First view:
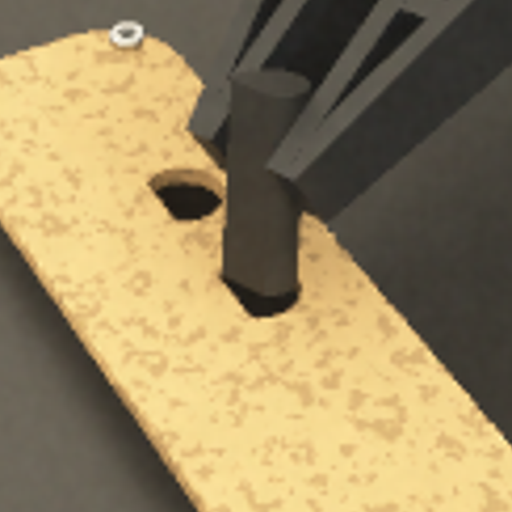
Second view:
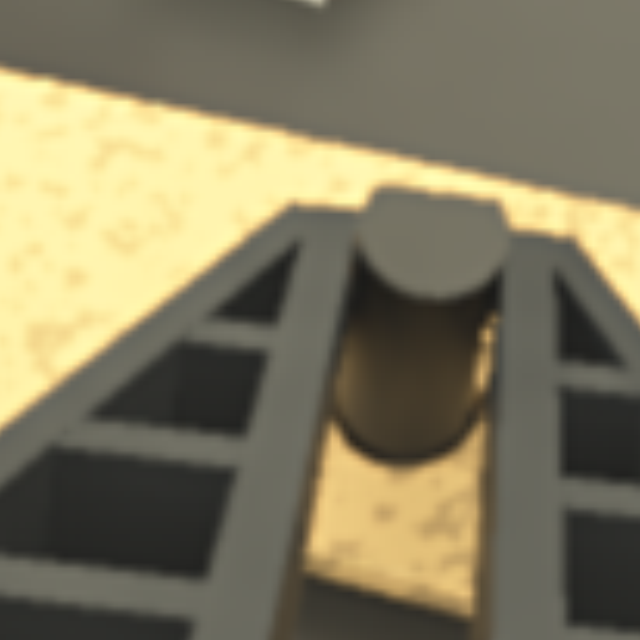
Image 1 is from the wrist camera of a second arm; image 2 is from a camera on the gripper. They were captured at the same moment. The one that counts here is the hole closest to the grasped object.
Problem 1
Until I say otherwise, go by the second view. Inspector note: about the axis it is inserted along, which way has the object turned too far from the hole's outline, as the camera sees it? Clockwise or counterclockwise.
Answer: counterclockwise
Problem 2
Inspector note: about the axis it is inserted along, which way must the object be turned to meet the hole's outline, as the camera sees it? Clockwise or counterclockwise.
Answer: clockwise
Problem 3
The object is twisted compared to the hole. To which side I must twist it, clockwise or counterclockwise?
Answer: Clockwise
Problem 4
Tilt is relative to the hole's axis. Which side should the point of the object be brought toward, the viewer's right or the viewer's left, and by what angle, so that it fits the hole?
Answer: The viewer's right, 7°
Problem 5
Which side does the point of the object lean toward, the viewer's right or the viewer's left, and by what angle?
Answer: The viewer's left, 7°
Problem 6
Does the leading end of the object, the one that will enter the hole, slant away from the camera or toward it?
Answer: away
